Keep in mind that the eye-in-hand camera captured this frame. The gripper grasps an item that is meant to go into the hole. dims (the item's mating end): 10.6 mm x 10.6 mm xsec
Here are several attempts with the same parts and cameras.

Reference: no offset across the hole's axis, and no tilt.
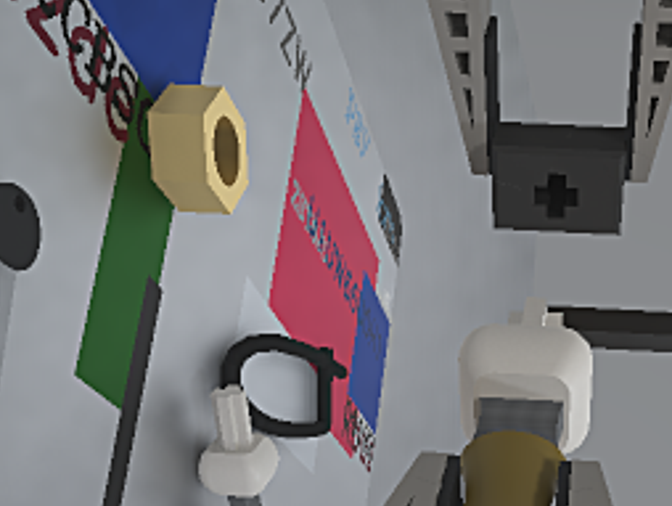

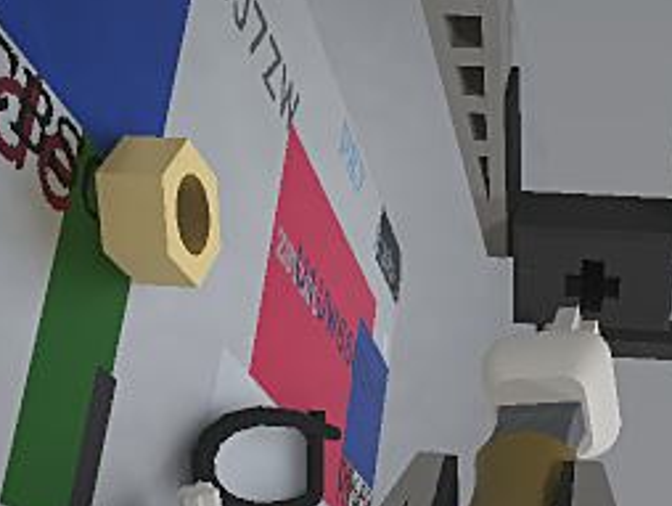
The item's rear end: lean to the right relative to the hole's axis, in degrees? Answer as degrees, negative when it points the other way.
-6.2

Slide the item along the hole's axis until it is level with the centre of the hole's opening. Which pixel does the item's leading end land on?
[575, 308]

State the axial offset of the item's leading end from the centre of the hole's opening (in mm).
10.1 mm

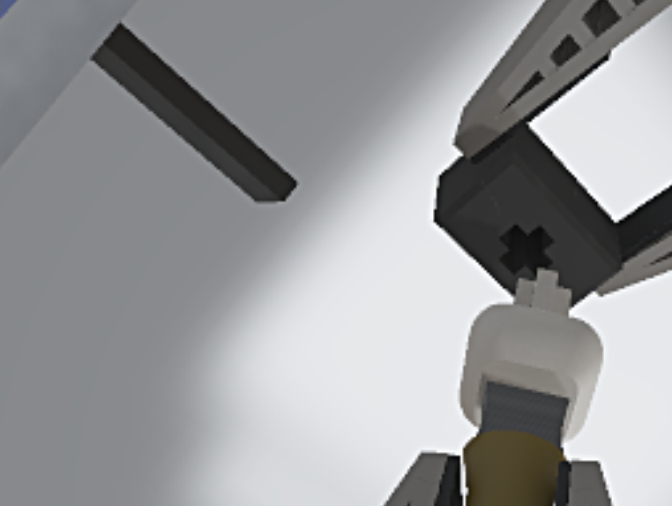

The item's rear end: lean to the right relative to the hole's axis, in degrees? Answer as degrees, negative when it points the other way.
-6.2

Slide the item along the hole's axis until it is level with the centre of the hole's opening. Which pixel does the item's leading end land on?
[542, 265]

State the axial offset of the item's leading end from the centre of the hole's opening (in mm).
10.1 mm

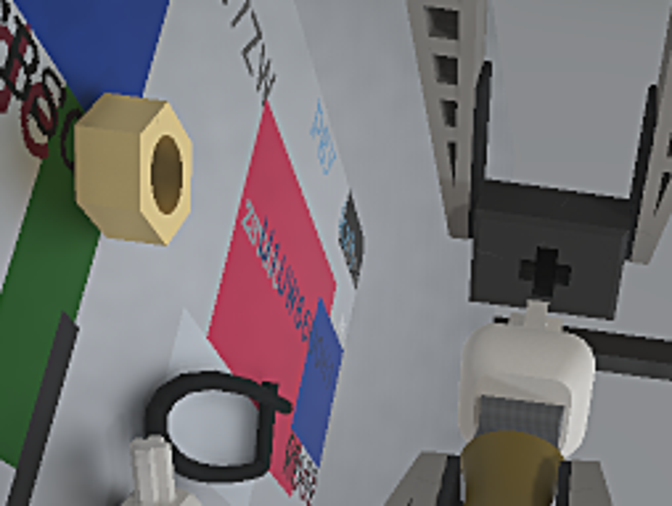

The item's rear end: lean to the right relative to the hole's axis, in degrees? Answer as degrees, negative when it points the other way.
0.0

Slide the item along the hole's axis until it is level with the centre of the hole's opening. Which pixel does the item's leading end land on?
[543, 273]

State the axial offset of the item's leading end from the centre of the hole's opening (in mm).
24.9 mm

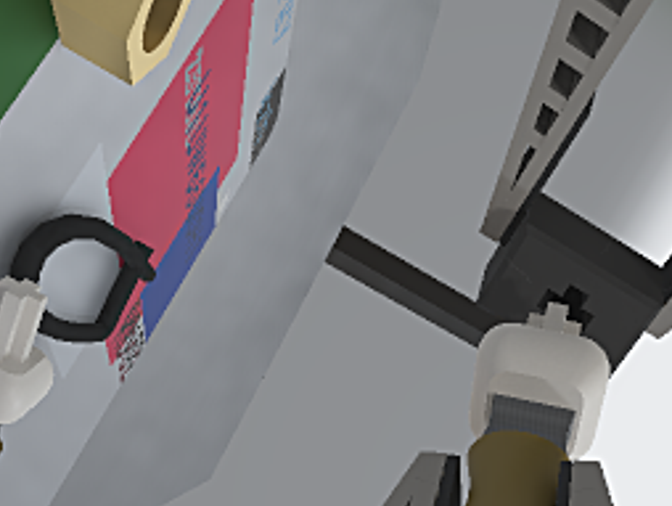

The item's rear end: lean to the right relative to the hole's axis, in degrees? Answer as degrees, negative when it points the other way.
-2.9

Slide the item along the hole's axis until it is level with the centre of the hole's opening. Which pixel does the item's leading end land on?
[557, 304]

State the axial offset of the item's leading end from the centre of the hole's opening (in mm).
9.8 mm

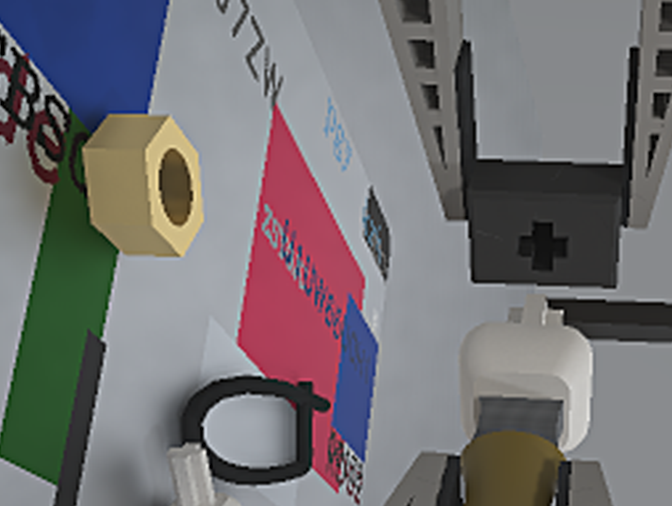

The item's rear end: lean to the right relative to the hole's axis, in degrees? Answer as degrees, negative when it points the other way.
0.0

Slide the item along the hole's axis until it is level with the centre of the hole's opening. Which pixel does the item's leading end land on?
[545, 256]

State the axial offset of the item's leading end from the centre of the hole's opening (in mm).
28.7 mm

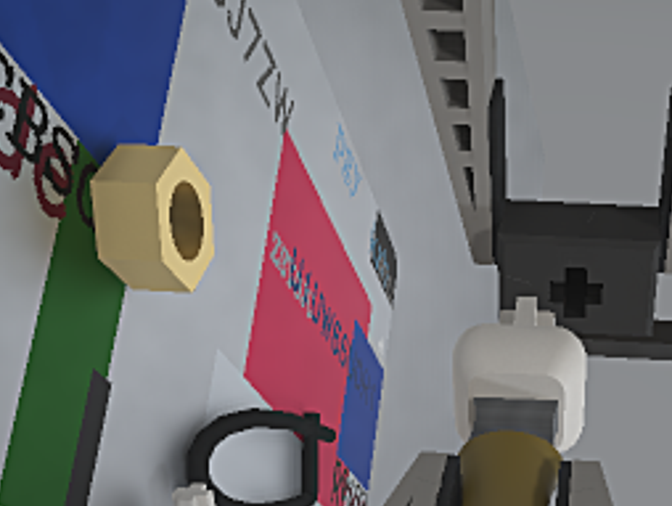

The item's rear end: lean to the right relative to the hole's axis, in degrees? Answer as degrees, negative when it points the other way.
1.4

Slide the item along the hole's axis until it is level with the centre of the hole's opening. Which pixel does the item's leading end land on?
[532, 291]

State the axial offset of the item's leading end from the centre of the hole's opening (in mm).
13.0 mm

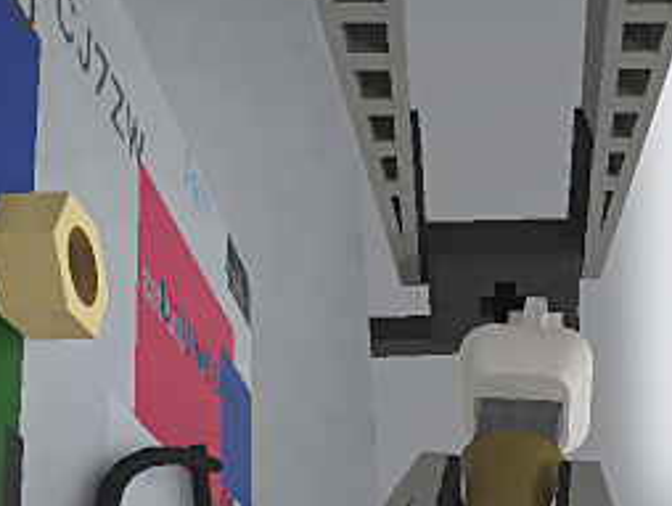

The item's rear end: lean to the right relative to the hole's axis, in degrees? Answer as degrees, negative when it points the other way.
-11.2

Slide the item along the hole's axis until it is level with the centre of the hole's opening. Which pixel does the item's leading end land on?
[522, 270]

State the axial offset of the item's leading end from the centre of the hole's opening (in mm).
23.9 mm
